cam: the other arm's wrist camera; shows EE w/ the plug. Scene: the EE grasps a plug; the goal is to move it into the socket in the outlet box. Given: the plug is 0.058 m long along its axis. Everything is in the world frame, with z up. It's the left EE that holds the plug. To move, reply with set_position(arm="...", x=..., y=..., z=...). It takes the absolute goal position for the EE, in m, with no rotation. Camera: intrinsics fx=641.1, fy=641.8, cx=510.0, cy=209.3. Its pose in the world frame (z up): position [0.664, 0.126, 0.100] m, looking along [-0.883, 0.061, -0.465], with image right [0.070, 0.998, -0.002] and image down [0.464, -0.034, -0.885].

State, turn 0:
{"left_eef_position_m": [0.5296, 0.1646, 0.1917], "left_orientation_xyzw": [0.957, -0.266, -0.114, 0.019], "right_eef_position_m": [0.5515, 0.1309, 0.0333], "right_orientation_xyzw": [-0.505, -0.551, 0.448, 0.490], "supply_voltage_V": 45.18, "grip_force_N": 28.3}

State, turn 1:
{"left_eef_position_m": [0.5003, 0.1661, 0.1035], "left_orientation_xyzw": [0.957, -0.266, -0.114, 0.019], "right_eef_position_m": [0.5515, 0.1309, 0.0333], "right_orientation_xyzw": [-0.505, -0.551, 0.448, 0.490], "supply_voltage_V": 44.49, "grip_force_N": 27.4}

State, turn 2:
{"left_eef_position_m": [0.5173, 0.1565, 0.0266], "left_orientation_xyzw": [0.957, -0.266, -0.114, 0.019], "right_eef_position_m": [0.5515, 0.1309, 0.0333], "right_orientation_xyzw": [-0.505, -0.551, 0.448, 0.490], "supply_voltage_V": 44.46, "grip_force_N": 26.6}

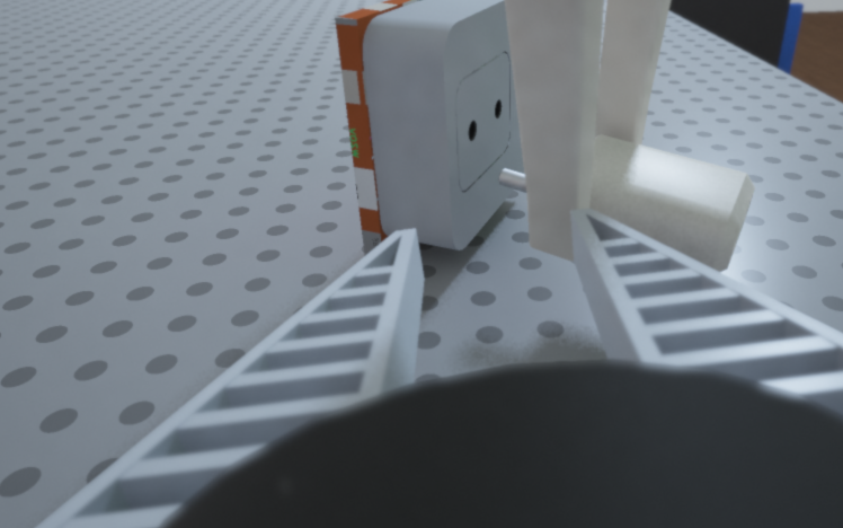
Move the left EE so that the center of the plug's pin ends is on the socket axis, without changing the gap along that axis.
set_position(arm="left", x=0.5067, y=0.1613, z=0.0324)

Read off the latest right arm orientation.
[-0.505, -0.551, 0.448, 0.490]

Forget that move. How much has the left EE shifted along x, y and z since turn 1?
[0.0170, -0.0096, -0.0769]
